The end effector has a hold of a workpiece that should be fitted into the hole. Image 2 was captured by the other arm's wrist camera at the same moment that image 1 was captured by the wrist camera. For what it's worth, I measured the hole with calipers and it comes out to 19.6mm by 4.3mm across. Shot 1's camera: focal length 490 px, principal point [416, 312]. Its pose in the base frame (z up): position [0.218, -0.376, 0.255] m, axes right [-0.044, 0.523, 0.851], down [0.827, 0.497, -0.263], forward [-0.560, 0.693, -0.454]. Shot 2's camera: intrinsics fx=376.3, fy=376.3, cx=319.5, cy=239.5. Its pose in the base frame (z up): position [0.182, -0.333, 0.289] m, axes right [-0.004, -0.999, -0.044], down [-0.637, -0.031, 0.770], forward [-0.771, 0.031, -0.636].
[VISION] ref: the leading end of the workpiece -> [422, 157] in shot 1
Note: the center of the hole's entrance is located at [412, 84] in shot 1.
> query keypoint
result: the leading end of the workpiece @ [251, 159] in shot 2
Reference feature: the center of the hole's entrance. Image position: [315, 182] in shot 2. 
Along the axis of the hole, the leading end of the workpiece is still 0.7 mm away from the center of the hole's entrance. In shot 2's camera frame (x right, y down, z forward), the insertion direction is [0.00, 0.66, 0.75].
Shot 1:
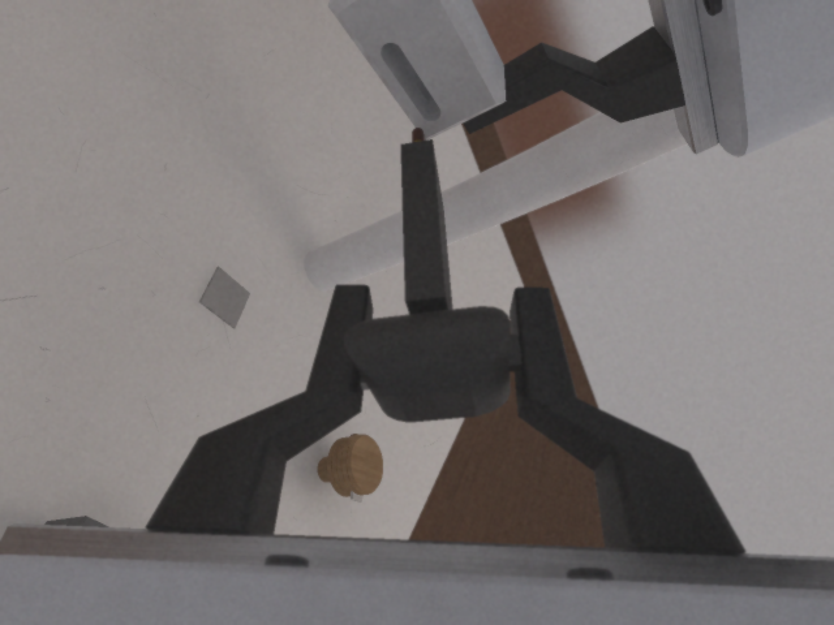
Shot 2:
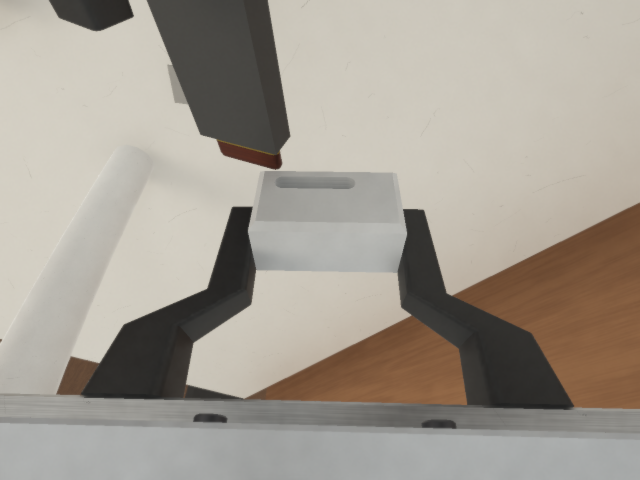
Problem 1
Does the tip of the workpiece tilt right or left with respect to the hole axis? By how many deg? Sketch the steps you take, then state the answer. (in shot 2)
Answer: Tip at [251, 159]
30 mm back along its center line: [217, 38]
If it were straight, that would be at [229, 33]
The difference has a component of 12.5 px left
At about 5.26 px/mm, that's 12.5 / 5.26 = 2.4 mm
Its tail end leans asin(2.4 / 30) = 5° that way, so its tip points right
So: Right, 5 degrees
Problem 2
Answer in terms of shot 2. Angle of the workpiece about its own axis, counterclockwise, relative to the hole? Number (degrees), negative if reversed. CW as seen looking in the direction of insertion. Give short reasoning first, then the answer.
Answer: Across its tip, its midline runs from [224, 152] to [280, 167]
Matched to the hole, that would run from [219, 160] to [283, 158]
So it's rolled about 24° clockwise
So: -24
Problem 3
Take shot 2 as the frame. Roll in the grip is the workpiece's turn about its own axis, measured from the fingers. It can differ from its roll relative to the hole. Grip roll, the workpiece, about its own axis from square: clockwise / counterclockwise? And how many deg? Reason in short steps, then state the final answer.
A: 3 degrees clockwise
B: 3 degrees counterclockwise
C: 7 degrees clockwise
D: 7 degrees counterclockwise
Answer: Across its tip, its midline runs from [224, 152] to [280, 167]
Square in the fingers, that would run from [226, 149] to [277, 169]
So it's rolled about 7° counterclockwise
So: D
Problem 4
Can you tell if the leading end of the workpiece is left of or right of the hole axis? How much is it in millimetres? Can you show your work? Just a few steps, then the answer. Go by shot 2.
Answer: Tip at [251, 159], hole at [315, 182]
Gap along the axis ≈ 0.7 mm
Pushed straight in, it lands at [251, 161]
Its miss has a component of 60.7 px left
Scale that way ≈ 4.03 px/mm
Offset = 60.7 / 4.03 = 15.1 mm
So: Left, 15.1 mm
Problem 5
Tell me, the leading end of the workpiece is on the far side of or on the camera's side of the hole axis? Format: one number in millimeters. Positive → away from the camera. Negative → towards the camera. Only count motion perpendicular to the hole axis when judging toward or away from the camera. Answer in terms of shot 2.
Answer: 10.2
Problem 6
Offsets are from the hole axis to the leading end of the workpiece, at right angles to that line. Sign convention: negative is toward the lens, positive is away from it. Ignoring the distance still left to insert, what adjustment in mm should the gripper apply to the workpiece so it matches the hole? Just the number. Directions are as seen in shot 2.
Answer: -10.2
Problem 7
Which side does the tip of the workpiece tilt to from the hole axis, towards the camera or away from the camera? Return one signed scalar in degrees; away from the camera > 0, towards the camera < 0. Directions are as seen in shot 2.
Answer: 4
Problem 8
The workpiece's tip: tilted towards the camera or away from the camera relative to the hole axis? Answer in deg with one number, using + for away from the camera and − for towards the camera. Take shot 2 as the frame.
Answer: 4
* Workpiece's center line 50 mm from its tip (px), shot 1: [434, 340]
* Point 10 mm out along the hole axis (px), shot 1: [408, 113]
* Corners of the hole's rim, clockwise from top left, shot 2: [276, 176], [354, 177], [355, 189], [274, 187]
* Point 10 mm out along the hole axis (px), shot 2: [314, 147]
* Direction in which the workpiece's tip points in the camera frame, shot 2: [0.07, 0.60, 0.80]
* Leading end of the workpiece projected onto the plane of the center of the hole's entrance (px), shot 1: [422, 155]
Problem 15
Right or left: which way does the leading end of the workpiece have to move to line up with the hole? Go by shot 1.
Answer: Left
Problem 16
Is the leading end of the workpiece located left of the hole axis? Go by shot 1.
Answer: No
